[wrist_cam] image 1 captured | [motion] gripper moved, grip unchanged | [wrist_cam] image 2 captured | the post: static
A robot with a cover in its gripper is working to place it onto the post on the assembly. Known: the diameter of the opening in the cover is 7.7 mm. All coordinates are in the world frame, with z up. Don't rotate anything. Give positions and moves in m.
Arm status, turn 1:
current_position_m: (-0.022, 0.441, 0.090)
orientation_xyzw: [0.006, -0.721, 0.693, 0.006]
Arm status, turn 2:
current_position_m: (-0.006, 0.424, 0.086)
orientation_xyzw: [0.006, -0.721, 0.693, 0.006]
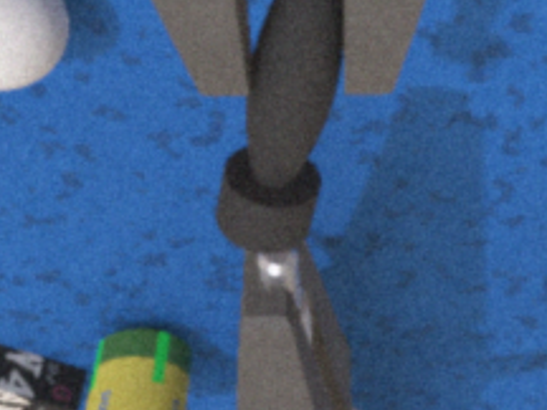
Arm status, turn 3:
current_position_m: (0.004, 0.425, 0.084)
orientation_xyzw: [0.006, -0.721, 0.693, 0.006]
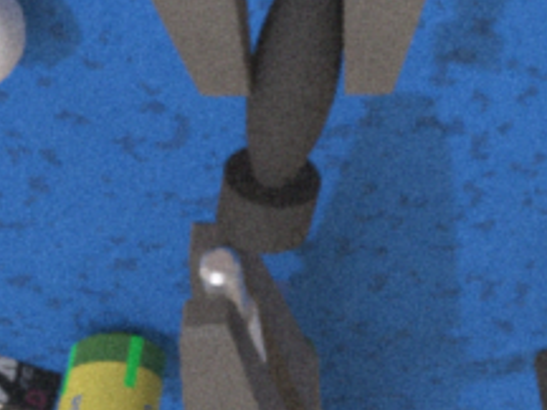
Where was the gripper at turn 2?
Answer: (-0.006, 0.424, 0.086)
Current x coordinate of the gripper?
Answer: 0.004 m
